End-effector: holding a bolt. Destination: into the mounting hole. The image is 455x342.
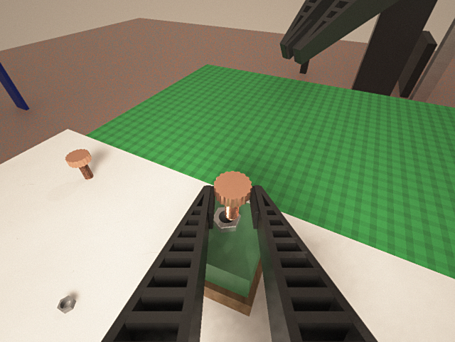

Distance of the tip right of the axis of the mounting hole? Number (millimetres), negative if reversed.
4
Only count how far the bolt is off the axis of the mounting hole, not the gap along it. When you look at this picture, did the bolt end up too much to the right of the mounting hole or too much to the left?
right
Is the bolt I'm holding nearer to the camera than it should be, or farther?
It's farther than it should be.
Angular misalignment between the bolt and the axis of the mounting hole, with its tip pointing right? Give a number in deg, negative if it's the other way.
-1
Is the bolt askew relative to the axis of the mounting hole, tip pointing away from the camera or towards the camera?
away
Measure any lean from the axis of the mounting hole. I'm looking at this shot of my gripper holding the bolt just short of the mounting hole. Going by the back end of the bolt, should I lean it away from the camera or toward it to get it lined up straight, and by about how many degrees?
Away from the camera, 3°
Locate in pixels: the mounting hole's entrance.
x=226, y=216
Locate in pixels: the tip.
x=231, y=214
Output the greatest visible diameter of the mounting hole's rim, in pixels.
16 px
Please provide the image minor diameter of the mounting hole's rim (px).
13 px
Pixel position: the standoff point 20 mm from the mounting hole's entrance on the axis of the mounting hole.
x=226, y=198
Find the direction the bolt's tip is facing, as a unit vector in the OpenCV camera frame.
[-0.01, 0.71, 0.71]
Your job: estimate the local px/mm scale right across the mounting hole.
1.4
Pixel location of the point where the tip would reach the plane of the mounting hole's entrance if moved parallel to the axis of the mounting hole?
x=231, y=215
